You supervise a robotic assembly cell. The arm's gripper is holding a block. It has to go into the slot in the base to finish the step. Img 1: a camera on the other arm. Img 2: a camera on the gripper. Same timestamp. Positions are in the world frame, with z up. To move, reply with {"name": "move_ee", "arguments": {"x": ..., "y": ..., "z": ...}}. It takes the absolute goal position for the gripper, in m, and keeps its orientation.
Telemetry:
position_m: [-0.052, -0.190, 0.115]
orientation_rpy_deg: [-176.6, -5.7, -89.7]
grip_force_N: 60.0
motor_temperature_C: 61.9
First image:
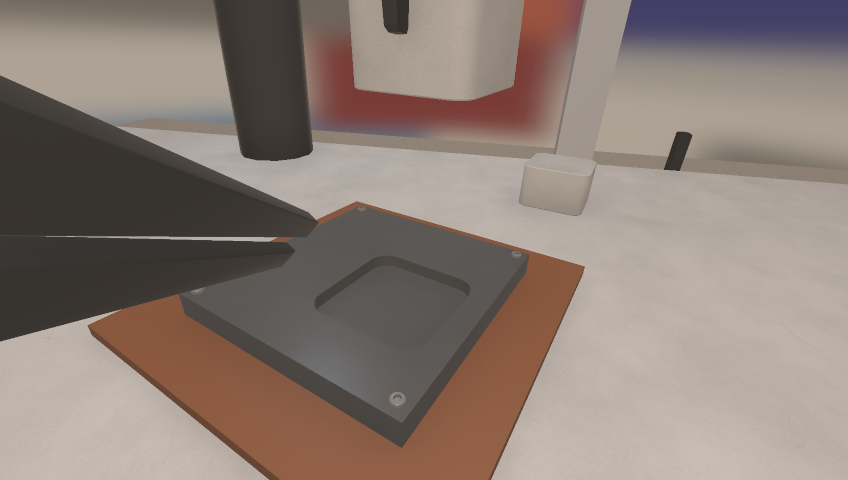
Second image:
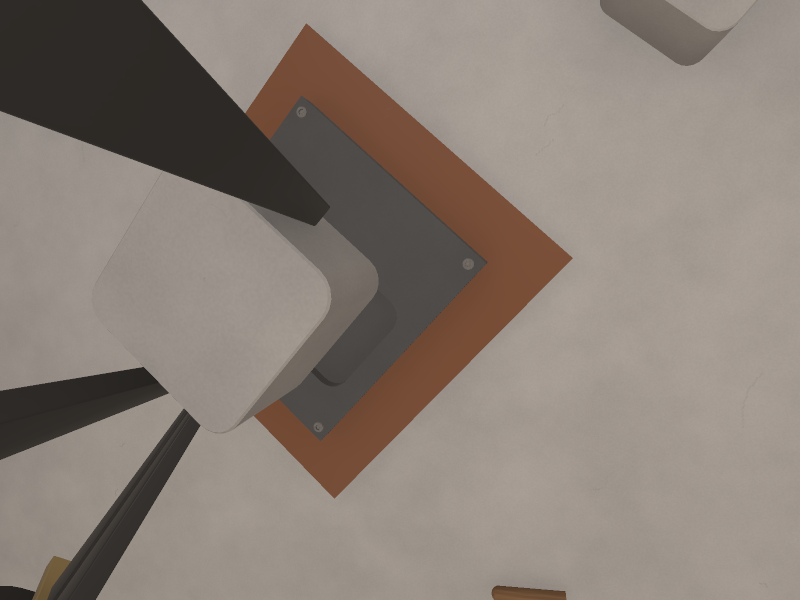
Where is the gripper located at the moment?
[-0.052, -0.190, 0.115]

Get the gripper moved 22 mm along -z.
{"name": "move_ee", "arguments": {"x": -0.052, "y": -0.190, "z": 0.093}}
